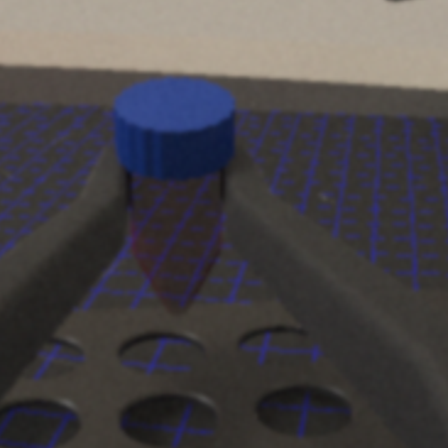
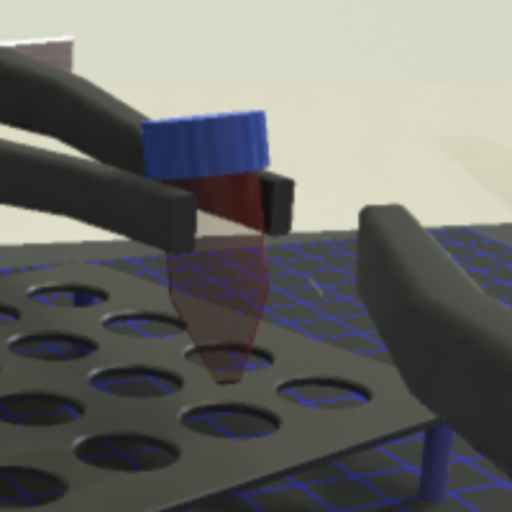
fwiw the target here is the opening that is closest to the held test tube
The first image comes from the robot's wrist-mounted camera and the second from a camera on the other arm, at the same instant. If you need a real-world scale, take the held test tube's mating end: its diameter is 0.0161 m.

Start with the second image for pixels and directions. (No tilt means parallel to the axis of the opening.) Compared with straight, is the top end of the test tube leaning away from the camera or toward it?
Away
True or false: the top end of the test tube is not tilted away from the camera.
False
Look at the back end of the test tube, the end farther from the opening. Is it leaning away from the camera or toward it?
Away
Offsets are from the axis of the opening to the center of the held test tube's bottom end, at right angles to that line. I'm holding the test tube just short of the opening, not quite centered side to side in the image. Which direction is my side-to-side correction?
Rightward.
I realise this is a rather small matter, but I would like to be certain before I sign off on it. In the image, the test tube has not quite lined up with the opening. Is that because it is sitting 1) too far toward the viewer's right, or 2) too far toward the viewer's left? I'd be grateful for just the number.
2
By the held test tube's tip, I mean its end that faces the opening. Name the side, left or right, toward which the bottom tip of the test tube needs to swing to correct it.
left
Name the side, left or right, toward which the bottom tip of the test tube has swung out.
right
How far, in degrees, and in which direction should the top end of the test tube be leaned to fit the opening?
9° to the right
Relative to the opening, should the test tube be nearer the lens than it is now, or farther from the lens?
Farther
